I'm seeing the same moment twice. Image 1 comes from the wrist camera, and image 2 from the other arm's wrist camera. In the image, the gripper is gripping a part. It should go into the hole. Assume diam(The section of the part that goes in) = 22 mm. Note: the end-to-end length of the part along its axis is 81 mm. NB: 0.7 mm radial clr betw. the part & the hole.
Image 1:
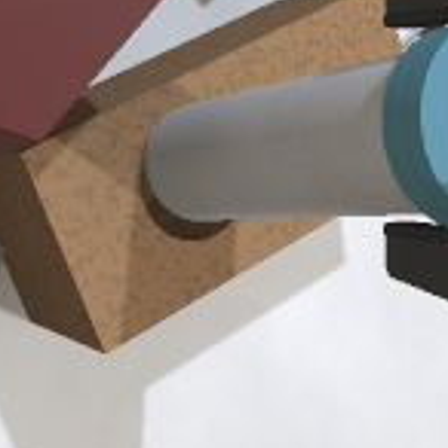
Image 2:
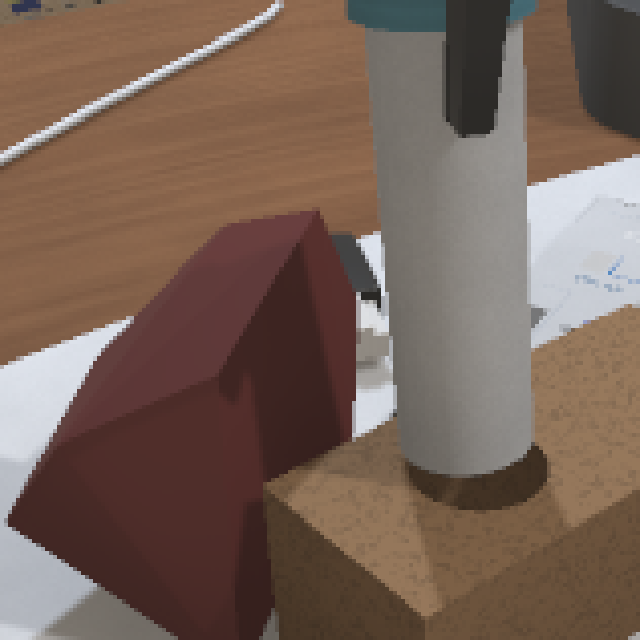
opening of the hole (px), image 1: (194,180)
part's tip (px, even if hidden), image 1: (196,162)
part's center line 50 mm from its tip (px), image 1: (355,141)
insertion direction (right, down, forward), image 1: [-0.48, 0.00, 0.88]
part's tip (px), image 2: (466,442)
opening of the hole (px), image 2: (478,466)
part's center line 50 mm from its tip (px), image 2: (450,159)
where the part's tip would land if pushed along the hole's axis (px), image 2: (465,454)
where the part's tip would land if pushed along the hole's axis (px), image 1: (189,162)
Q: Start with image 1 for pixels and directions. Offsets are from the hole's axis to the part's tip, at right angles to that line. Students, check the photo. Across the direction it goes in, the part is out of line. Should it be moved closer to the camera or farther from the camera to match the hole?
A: Farther
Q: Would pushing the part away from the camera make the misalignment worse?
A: No
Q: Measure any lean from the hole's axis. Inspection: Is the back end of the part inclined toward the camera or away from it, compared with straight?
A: The back end is inclined 3° toward the camera.
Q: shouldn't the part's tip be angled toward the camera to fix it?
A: yes
